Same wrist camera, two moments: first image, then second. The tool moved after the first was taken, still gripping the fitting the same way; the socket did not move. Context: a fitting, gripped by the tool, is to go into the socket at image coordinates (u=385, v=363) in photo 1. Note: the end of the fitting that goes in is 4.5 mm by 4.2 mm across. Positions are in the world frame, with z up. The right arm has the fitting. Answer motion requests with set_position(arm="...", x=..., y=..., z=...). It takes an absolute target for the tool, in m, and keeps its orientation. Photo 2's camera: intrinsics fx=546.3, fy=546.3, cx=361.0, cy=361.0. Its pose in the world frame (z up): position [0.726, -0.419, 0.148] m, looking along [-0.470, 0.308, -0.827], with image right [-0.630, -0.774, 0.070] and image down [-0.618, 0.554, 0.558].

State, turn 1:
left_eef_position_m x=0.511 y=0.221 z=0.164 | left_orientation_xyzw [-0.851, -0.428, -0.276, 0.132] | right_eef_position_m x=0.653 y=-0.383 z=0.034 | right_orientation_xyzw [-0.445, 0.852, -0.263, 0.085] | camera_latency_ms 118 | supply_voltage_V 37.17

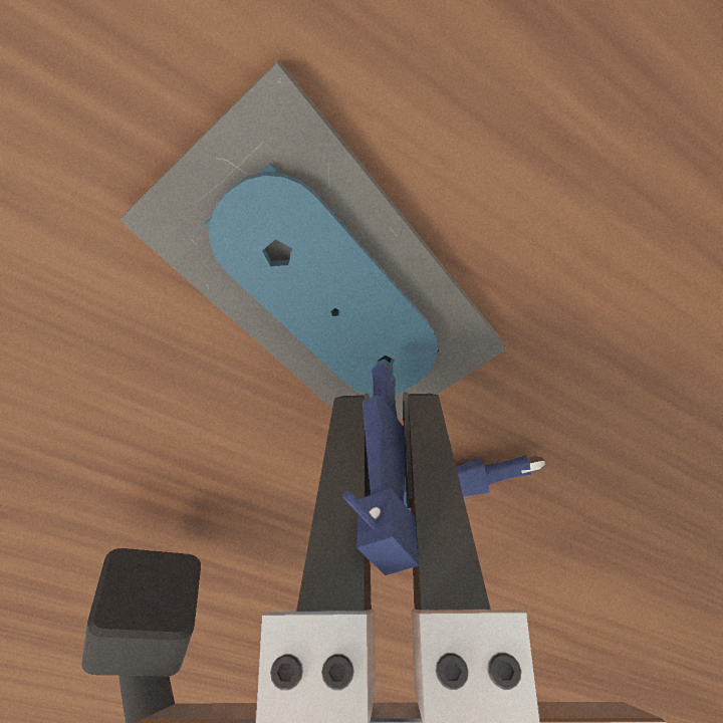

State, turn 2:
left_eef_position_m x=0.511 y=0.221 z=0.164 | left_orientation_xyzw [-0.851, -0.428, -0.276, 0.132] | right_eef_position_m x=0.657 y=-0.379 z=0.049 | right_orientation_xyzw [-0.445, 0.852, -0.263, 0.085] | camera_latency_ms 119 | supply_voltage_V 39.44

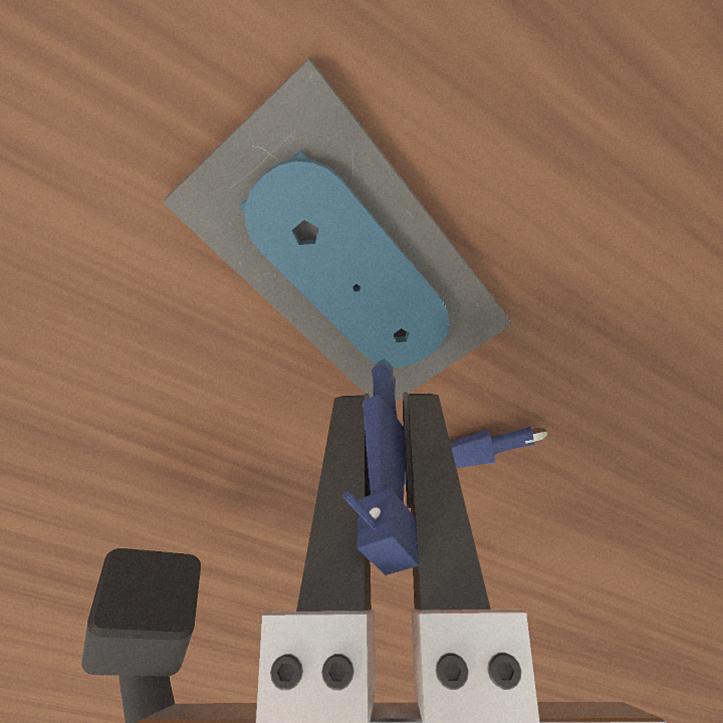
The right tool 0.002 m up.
set_position(arm="right", x=0.657, y=-0.379, z=0.051)
